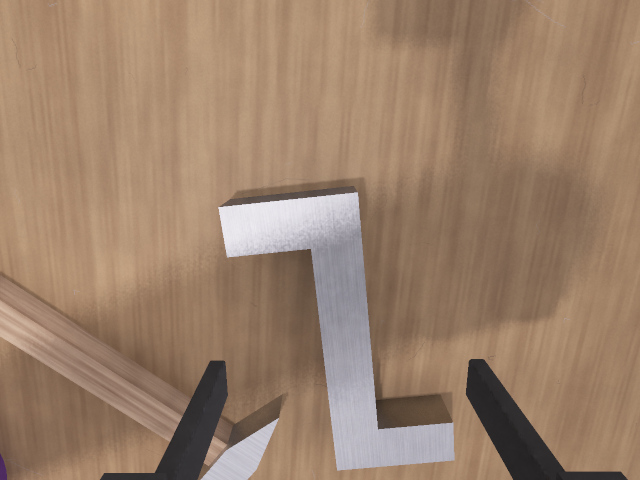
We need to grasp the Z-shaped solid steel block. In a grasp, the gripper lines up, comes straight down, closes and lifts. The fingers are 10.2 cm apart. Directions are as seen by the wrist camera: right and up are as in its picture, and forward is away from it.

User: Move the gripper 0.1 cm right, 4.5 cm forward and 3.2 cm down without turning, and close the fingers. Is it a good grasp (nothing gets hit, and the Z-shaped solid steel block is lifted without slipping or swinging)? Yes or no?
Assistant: No

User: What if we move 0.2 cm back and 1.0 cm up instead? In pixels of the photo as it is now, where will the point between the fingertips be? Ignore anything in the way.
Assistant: (346, 354)

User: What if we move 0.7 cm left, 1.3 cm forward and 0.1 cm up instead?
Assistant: (328, 364)
